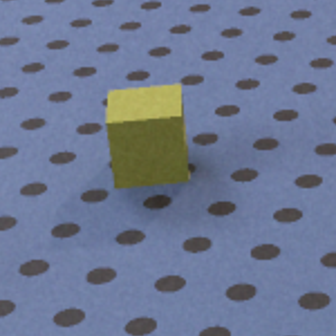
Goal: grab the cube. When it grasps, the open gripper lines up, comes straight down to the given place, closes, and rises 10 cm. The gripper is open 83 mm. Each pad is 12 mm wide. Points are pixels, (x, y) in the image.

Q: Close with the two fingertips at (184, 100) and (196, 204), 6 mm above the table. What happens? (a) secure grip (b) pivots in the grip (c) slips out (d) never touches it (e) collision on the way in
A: a
